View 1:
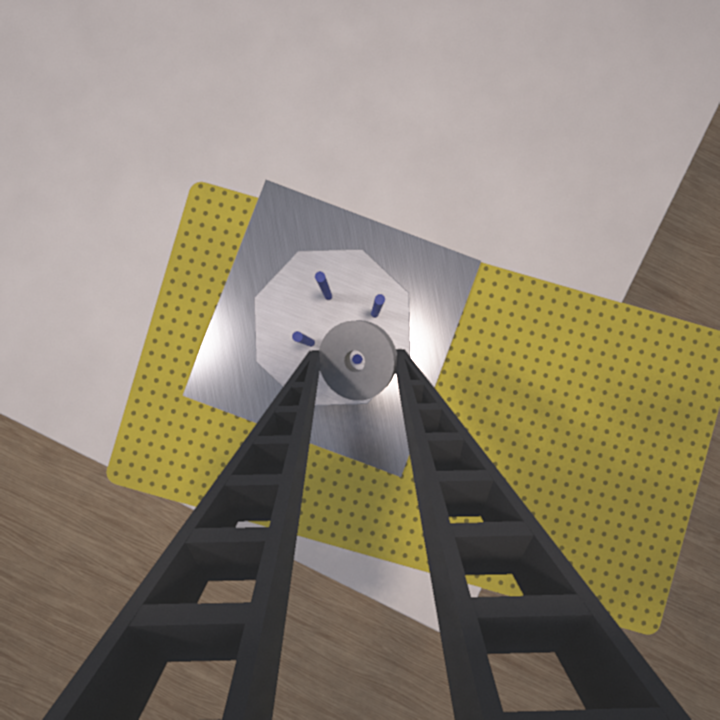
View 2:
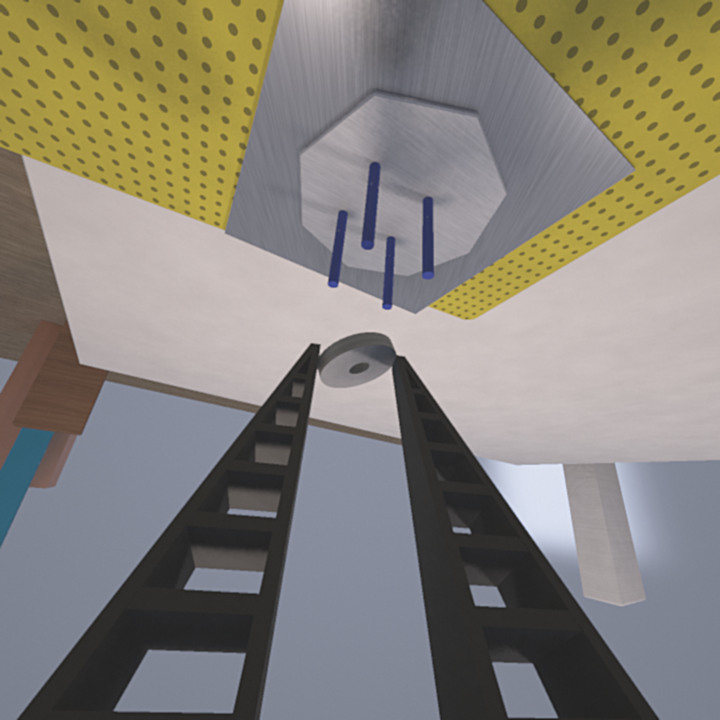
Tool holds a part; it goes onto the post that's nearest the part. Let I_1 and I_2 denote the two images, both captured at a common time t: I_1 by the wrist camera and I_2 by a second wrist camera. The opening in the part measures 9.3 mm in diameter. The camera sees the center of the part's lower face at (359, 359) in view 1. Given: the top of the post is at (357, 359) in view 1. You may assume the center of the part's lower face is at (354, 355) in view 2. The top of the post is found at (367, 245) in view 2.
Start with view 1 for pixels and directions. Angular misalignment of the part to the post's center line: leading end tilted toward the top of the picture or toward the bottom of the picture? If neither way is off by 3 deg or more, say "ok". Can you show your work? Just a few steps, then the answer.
Leading end at (359, 359)
10 mm back along its center line: (351, 362)
If it were straight, that would be at (360, 358)
The difference has a component of 3.9 px toward the bottom of the picture
At about 2.45 px/mm, that's 3.9 / 2.45 = 1.6 mm
Its back end leans asin(1.6 / 10) = 9° that way, so its leading end points toward the top of the picture
Answer: Up
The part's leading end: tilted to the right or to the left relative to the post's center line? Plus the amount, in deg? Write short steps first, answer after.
Leading end at (359, 359)
10 mm back along its center line: (351, 362)
If it were straight, that would be at (360, 358)
The difference has a component of 8.7 px to the left
At about 2.45 px/mm, that's 8.7 / 2.45 = 3.6 mm
Its back end leans asin(3.6 / 10) = 21° that way, so its leading end points to the right
Answer: 21 deg right
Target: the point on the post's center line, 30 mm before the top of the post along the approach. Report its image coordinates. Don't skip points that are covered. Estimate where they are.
(357, 358)
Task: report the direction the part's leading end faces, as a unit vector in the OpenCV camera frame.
[0.35, -0.15, 0.93]
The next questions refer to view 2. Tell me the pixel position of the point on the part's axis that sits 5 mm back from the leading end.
(358, 365)
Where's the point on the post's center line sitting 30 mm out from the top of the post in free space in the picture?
(362, 293)
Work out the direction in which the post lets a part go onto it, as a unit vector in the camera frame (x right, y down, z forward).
[0.08, -0.91, 0.40]
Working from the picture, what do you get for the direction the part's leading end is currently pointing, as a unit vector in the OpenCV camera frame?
[-0.30, -0.83, 0.47]
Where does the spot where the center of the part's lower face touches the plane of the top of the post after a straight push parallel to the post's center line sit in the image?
(365, 243)
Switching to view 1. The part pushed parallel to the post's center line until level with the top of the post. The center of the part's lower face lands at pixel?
(359, 360)
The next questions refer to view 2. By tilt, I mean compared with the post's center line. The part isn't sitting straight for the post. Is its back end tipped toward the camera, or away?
Toward
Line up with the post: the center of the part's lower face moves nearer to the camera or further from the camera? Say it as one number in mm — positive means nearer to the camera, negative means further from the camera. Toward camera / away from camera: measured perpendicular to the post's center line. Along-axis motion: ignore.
-0.9
